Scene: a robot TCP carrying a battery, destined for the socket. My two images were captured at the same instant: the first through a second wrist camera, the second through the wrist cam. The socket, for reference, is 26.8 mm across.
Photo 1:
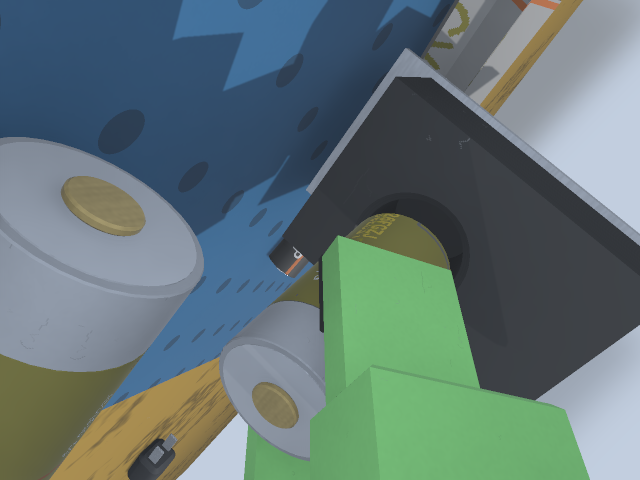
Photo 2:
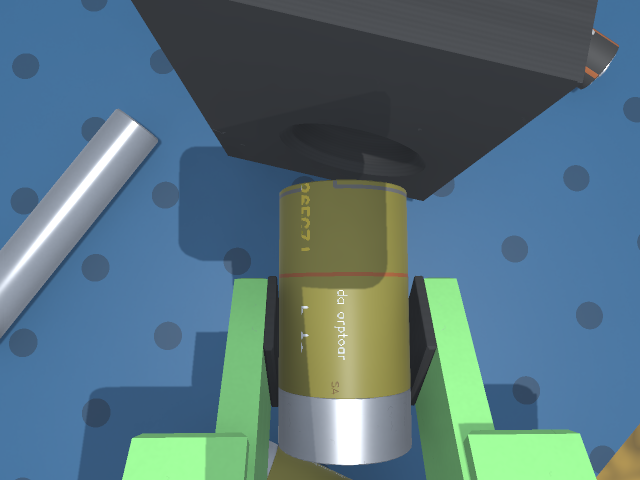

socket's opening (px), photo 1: (407, 251)
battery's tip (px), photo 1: (398, 262)
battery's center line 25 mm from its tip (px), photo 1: (348, 319)
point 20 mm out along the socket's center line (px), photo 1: (383, 278)
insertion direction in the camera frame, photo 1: [0.42, -0.28, 0.87]
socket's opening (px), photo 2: (351, 152)
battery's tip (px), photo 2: (342, 192)
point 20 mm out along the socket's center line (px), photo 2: (330, 246)
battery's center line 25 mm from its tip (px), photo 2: (343, 314)
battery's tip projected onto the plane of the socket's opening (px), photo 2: (351, 153)
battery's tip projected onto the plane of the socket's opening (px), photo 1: (407, 251)

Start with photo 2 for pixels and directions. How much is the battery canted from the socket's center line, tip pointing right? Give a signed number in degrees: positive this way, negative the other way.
-13

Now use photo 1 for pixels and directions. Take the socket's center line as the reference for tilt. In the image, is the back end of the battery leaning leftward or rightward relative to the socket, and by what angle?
Leftward, 7°

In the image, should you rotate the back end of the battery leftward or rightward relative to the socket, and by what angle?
Rightward, 7°

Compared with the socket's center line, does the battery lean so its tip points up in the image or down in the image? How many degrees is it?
11 deg up

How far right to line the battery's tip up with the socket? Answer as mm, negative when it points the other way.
+0.1
